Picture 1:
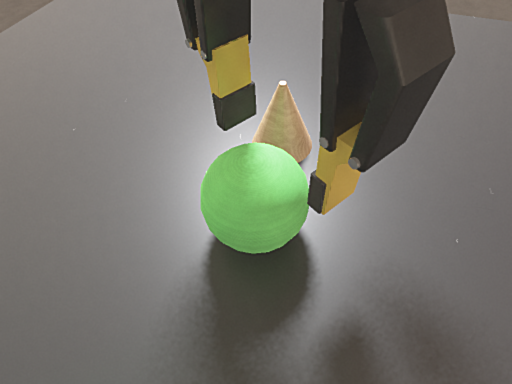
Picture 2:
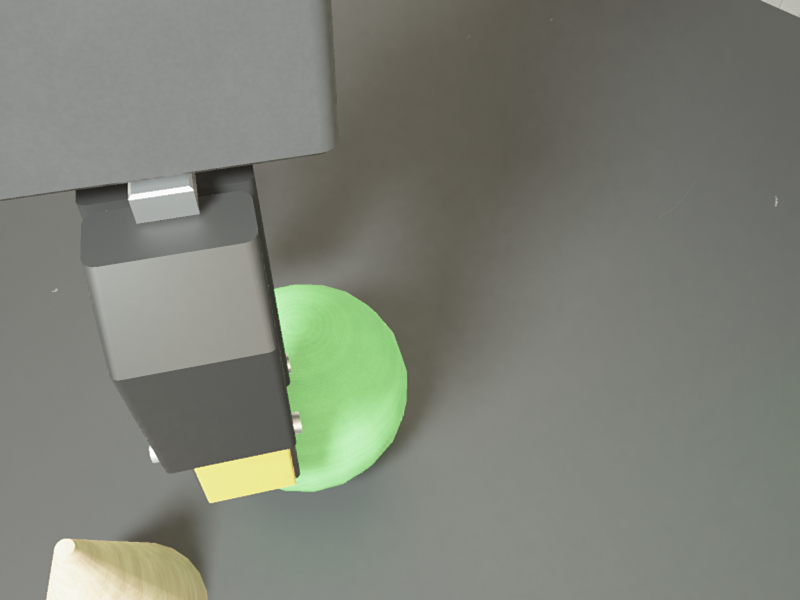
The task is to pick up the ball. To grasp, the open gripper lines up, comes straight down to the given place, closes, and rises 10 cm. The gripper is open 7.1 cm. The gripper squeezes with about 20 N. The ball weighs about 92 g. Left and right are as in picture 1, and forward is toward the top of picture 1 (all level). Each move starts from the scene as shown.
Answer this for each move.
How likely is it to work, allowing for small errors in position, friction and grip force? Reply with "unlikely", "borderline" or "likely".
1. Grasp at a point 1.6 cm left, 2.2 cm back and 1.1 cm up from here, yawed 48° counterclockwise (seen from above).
unlikely
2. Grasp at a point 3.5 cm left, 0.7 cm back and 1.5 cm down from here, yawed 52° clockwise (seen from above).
borderline
